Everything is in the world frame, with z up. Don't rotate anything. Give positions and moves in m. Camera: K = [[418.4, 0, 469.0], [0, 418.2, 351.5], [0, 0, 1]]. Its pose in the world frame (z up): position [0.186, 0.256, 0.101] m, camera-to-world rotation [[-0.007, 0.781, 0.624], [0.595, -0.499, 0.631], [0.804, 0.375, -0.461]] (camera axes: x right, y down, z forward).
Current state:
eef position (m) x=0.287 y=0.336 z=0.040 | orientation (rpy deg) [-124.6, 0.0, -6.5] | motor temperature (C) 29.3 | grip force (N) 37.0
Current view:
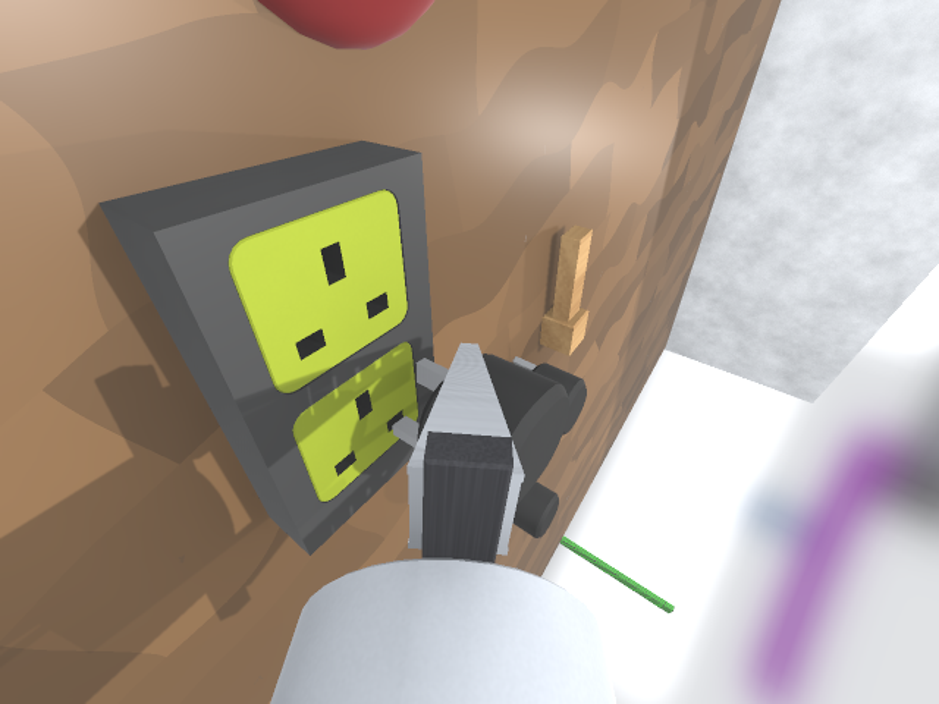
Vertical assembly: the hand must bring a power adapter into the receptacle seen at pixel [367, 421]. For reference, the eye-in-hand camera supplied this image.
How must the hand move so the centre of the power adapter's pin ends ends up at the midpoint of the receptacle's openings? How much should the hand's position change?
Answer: x=-0.001 y=-0.022 z=-0.002
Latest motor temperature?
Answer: 29.3 C
